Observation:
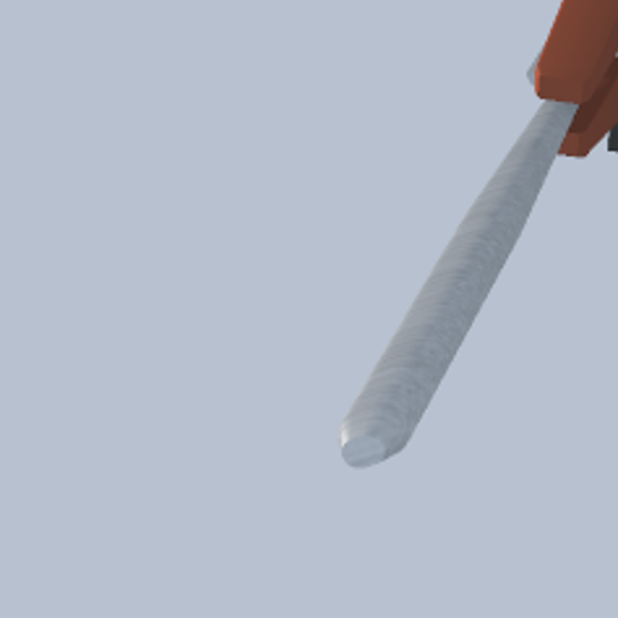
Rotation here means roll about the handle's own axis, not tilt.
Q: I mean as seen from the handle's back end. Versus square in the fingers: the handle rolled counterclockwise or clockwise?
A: Clockwise
